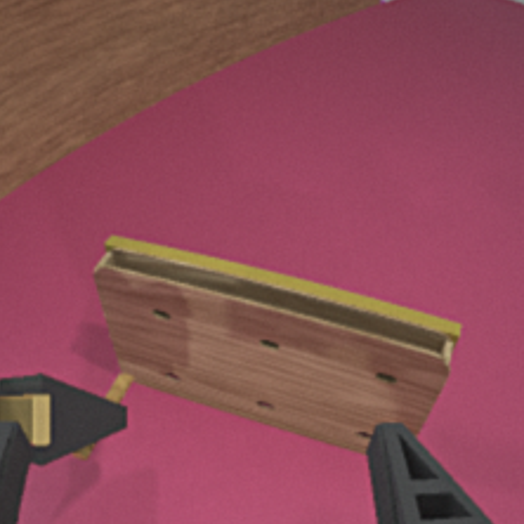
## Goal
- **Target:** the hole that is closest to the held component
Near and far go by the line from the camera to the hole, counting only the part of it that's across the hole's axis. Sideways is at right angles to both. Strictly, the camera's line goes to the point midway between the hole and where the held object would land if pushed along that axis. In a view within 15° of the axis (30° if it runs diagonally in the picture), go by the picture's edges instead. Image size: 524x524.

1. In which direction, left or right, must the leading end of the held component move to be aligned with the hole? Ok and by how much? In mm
1.5 mm left
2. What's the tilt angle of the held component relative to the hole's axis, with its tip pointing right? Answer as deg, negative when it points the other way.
0
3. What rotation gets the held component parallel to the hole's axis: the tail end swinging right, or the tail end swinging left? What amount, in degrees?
0°
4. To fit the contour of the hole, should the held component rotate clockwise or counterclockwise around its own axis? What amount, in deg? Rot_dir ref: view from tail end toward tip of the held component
Unclear from this view: somewhere between 53° clockwise and 4° clockwise. I'd look again from closer, or from another side.
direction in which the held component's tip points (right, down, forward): [0.36, -0.75, 0.55]
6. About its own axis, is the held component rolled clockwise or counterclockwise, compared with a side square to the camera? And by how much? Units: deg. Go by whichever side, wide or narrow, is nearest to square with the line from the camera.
Unclear from this view: somewhere between 75° clockwise and 26° clockwise. A closer look or another angle would help.
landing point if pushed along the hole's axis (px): [165, 314]
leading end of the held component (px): [125, 377]
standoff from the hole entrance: 41.6 mm
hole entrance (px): [161, 314]
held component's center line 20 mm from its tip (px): [105, 412]
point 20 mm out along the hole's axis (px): [142, 343]
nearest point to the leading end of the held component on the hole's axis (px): [121, 378]
